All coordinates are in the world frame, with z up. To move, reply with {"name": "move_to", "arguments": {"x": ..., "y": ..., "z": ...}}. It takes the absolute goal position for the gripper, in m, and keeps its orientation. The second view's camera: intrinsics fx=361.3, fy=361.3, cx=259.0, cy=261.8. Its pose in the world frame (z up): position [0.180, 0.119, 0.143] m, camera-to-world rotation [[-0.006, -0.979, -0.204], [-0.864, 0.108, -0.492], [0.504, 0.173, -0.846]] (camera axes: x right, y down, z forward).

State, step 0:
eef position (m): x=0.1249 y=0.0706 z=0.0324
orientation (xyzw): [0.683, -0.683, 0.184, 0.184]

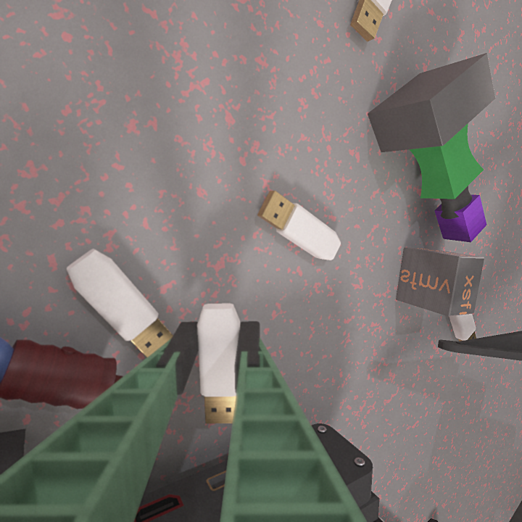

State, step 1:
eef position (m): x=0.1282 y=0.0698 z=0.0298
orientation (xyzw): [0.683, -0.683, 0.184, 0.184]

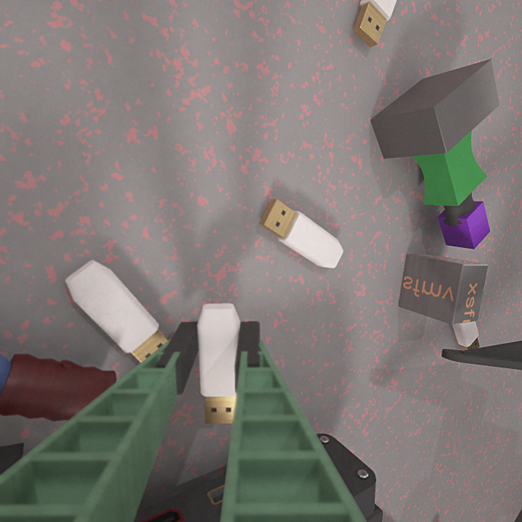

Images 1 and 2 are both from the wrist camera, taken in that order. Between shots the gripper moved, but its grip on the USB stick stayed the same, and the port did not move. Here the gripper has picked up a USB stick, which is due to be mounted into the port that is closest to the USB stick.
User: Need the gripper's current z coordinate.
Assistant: 0.0298
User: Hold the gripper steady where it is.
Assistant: {"name": "move_to", "arguments": {"x": 0.1282, "y": 0.0698, "z": 0.0298}}
